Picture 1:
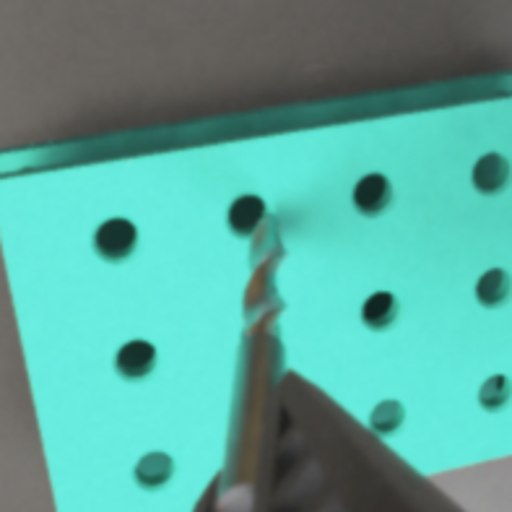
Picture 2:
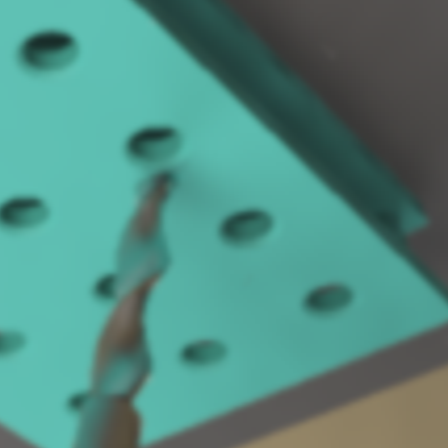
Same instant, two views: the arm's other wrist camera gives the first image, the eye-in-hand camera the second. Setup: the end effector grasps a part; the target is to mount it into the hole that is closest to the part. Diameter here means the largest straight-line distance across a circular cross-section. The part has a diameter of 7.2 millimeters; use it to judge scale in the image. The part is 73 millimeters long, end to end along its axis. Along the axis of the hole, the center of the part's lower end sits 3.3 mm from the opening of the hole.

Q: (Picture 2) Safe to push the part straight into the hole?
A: Not yet. Tilt the part's rear end 12° right and 12° away from the camera, pivoting on its leading end. Move the part 3.5 mm toward the camera. Then guide it straight in.
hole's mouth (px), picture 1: (250, 216)
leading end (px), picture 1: (270, 230)
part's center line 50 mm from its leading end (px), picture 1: (258, 391)
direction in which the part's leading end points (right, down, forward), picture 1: [0.03, -0.41, 0.91]
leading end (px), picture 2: (157, 182)
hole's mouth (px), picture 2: (156, 148)
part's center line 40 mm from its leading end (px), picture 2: (113, 410)
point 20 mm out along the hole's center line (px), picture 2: (172, 266)
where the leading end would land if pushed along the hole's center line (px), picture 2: (155, 164)
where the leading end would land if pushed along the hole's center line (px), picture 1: (266, 224)
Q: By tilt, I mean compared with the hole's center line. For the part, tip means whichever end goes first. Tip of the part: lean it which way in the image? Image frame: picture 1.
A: Left
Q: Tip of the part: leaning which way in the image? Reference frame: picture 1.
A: Right
